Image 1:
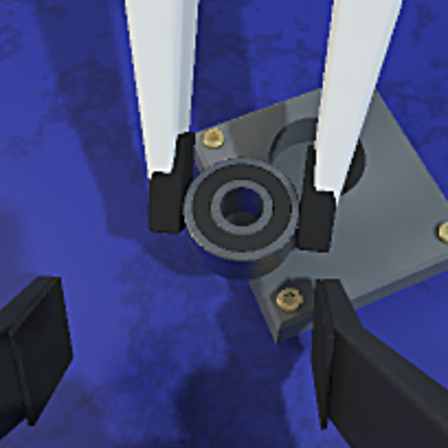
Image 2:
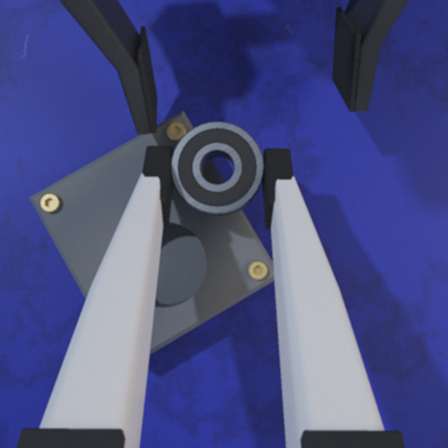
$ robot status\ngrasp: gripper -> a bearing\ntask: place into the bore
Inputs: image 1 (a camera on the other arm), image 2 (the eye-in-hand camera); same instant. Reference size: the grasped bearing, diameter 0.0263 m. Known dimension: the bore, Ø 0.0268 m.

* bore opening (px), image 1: (317, 157)
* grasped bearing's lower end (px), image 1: (241, 230)
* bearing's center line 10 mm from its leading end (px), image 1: (241, 211)
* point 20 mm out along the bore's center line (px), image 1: (326, 112)
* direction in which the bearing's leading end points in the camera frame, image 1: [-0.03, 0.39, 0.92]
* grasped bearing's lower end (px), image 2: (219, 173)
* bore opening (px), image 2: (164, 264)
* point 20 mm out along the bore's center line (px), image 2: (155, 265)
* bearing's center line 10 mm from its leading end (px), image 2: (217, 168)
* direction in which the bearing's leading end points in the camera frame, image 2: [0.02, 0.07, 1.00]
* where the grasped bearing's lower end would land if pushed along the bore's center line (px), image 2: (219, 176)
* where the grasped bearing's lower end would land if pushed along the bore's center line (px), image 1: (242, 241)

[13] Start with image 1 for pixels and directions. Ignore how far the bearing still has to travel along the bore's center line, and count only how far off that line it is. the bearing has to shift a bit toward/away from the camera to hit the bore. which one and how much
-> away, 27.2 mm

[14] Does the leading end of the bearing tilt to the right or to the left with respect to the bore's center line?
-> left

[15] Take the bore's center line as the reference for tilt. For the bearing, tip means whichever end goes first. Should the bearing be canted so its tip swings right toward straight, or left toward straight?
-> Right
